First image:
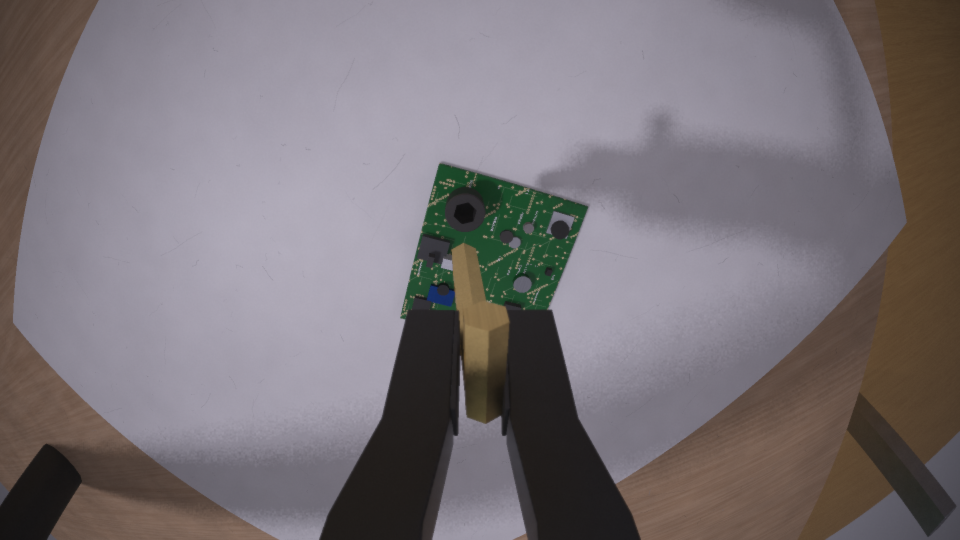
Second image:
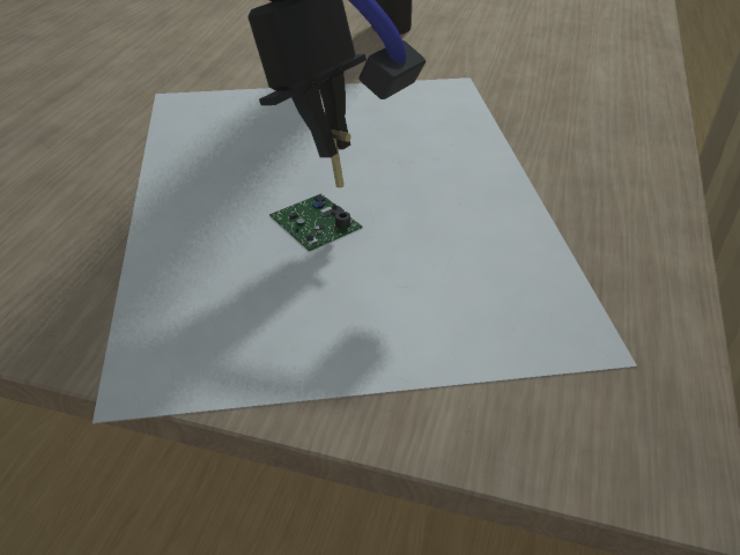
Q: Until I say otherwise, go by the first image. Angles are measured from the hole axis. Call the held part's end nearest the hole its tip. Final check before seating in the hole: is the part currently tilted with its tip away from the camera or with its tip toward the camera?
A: It is tilted with its tip 6.7° toward the camera.
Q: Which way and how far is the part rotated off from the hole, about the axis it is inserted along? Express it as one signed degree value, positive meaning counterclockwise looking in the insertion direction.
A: +16.3°
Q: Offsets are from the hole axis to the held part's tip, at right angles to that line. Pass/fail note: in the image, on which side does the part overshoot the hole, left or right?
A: Left
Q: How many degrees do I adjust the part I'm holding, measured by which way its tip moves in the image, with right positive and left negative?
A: 3.6°
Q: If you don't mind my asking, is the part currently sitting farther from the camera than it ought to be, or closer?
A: farther
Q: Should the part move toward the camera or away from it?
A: toward
